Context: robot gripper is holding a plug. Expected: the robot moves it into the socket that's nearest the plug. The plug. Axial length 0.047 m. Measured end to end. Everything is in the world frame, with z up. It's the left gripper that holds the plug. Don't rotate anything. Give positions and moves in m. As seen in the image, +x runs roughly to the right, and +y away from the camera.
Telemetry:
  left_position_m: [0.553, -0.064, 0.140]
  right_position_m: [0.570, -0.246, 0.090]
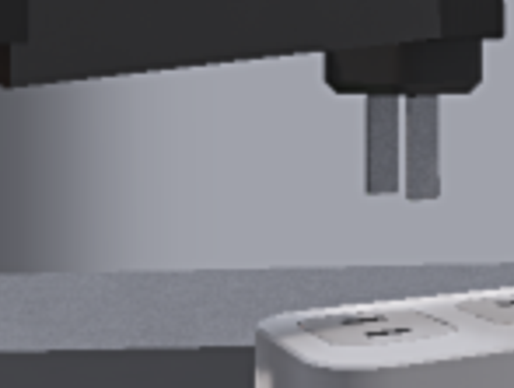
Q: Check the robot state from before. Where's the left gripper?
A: [0.553, -0.064, 0.140]

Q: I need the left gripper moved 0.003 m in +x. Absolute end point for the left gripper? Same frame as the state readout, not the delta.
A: [0.556, -0.064, 0.140]
